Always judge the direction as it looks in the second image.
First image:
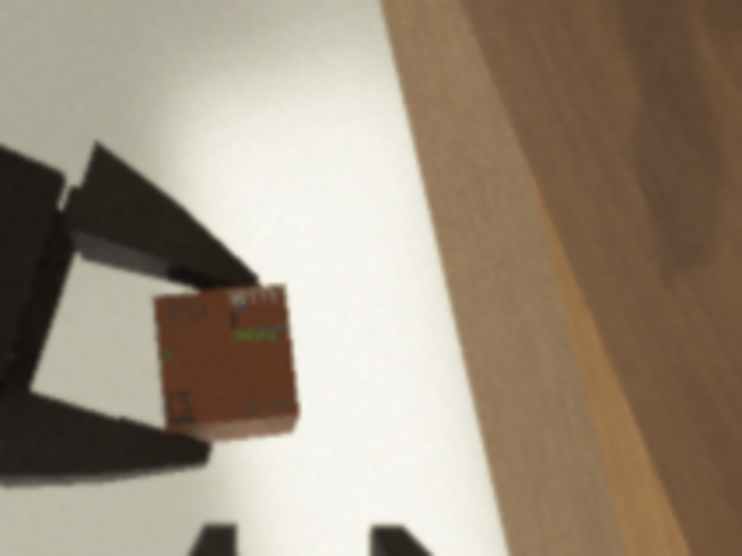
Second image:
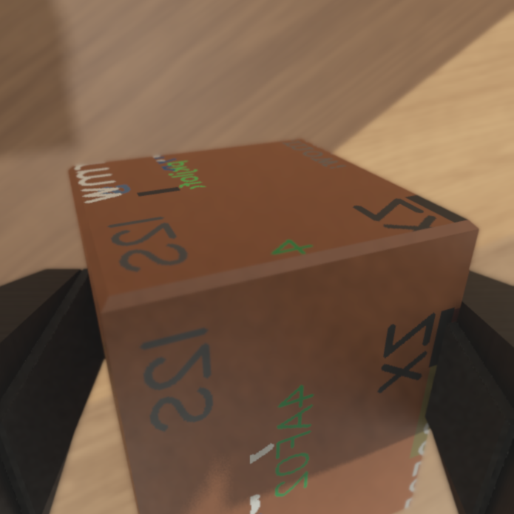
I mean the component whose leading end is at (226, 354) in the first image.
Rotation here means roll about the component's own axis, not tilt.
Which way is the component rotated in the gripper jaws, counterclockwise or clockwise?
Counterclockwise
